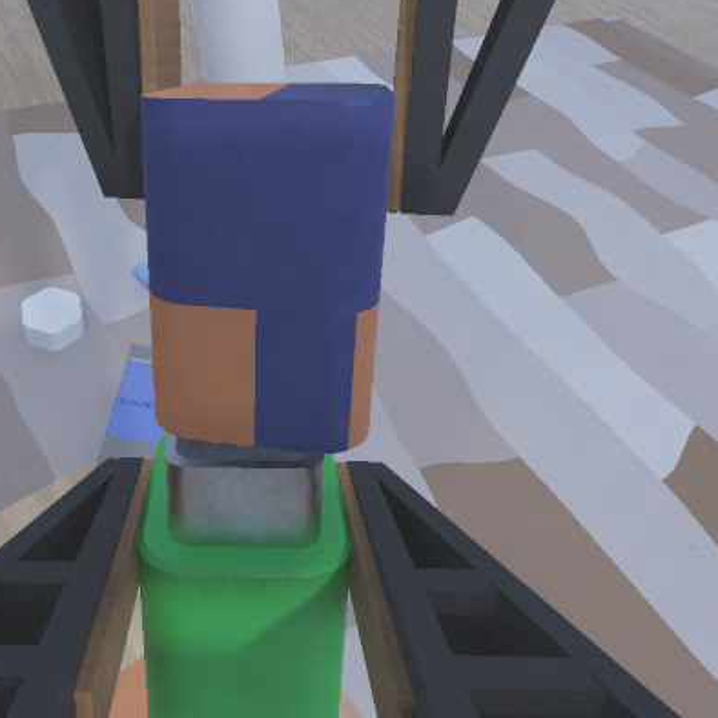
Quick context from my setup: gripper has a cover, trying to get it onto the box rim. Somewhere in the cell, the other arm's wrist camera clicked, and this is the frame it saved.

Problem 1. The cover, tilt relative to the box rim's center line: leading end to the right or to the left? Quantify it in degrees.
0 degrees
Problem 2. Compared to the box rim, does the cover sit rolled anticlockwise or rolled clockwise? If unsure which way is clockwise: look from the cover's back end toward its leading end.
clockwise
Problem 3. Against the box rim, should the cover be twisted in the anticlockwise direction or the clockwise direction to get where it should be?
anticlockwise
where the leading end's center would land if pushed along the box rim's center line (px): x=269, y=416
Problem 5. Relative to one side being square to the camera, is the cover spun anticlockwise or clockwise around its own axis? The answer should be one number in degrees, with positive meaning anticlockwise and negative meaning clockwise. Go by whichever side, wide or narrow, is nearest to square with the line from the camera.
-7
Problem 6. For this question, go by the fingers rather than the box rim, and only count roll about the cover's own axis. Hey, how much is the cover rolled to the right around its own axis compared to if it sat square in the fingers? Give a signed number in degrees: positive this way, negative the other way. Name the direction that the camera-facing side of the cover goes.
4
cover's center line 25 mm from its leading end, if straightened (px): x=276, y=109
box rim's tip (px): x=244, y=409
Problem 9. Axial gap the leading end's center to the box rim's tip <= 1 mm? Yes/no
no
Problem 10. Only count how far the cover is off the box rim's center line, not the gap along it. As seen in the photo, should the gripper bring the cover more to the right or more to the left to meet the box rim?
It should bring it more to the left.
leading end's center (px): x=270, y=380
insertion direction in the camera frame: [0.00, 0.94, 0.33]
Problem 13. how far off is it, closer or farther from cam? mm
closer, 1.1 mm
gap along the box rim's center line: 4.0 mm
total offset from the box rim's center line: 2.7 mm
